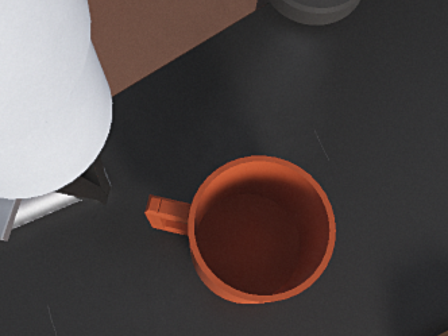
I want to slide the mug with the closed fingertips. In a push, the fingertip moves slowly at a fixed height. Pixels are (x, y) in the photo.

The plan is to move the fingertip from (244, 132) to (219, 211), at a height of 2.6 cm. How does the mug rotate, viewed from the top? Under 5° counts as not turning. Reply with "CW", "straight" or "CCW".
CCW

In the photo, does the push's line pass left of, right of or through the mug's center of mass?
Left of it

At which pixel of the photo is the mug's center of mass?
(243, 236)

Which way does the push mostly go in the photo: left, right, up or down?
down
